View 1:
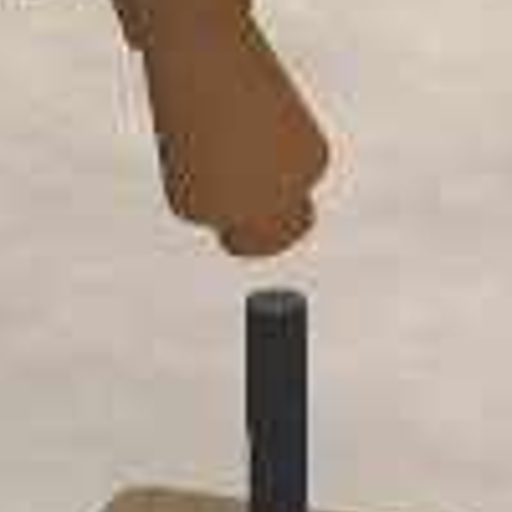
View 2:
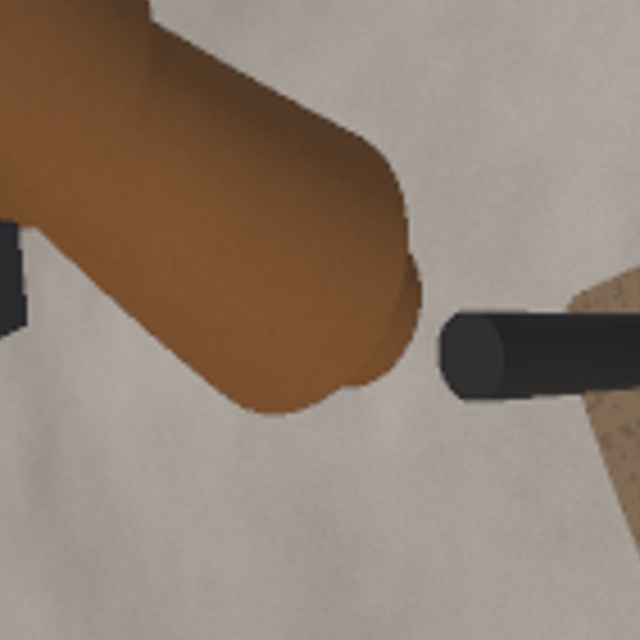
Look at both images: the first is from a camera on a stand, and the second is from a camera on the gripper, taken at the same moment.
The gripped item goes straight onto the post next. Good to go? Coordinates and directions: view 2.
No. Swing the gripped item's rear end 18° toward the bottom of the picture and 8° away from the viewer, pivoting on its leading end. Shift the gripped item 3.8 mm toward the bottom of the picture and 1.5 mm toward the viewer. Then guide it straight on.
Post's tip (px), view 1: (276, 300)
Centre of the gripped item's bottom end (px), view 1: (268, 228)
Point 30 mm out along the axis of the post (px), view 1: (275, 96)
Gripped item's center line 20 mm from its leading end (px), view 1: (223, 108)
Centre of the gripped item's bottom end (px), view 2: (358, 308)
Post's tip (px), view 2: (469, 356)
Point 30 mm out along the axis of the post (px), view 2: (209, 354)
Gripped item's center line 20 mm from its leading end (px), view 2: (201, 204)
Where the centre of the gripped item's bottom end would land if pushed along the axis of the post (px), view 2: (455, 313)
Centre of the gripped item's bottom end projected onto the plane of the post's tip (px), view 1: (268, 313)
